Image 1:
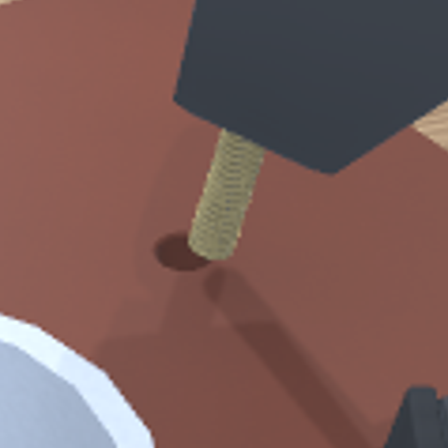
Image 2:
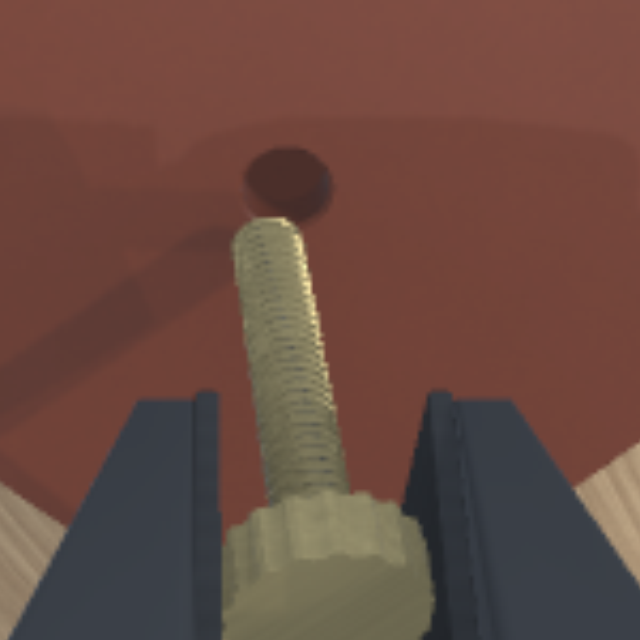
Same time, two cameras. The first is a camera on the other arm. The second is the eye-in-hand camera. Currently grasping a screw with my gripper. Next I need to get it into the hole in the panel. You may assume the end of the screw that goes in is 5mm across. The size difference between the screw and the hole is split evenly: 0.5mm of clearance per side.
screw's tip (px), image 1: [210, 246]
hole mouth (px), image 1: [184, 251]
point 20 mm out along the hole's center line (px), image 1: [192, 94]
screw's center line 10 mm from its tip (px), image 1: [234, 169]
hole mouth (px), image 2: [285, 190]
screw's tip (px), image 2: [267, 242]
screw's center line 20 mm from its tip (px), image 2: [303, 461]
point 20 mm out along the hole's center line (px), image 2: [300, 353]
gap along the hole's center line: 2.1 mm
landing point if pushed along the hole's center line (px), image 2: [266, 227]
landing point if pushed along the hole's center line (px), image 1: [209, 262]
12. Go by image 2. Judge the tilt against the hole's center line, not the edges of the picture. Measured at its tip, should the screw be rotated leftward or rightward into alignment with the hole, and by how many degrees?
Rightward, 4°
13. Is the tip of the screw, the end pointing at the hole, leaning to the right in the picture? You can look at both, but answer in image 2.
No
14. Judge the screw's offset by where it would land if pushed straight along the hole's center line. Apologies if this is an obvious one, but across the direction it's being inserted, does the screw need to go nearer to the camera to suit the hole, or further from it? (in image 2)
nearer
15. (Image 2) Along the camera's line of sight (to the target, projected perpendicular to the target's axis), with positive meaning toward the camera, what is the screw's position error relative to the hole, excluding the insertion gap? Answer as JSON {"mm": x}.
{"mm": -2.8}
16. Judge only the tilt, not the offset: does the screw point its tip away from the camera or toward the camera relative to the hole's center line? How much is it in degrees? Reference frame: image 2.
11° toward
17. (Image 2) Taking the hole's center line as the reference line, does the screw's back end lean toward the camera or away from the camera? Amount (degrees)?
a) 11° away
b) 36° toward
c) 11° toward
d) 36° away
a
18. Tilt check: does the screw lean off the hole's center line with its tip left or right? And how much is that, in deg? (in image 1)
11° left
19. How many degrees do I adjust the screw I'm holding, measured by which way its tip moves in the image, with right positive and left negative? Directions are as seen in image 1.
11°
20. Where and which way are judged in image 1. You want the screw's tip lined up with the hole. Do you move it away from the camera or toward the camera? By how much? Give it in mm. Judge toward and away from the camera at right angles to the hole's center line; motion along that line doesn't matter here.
1.6 mm away
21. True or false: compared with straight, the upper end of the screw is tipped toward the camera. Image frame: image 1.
False
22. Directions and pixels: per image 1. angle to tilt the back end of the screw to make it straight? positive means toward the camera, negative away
+3°
